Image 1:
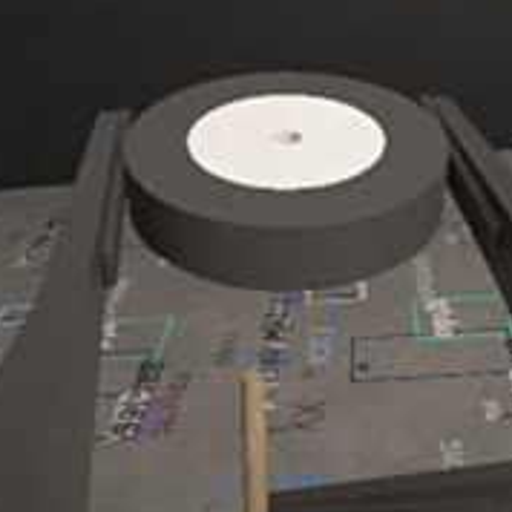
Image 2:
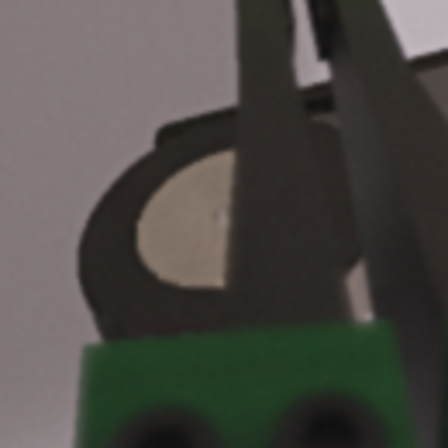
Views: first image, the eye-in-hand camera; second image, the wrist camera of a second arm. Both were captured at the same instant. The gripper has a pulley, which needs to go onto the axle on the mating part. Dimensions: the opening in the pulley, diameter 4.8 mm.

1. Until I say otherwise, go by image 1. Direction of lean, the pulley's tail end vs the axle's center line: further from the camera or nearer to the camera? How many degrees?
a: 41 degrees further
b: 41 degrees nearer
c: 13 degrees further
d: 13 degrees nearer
d
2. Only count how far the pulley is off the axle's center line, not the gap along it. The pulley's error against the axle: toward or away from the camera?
Away
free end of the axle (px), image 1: [252, 376]
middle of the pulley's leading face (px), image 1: [286, 198]
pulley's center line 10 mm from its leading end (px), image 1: [286, 142]
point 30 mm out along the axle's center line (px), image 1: [248, 193]
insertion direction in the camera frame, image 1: [0.01, 0.97, 0.23]
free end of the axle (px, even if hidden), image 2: [275, 48]
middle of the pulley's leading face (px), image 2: [227, 212]
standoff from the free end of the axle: 26.5 mm
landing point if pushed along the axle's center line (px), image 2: [224, 72]
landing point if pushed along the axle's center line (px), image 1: [288, 350]
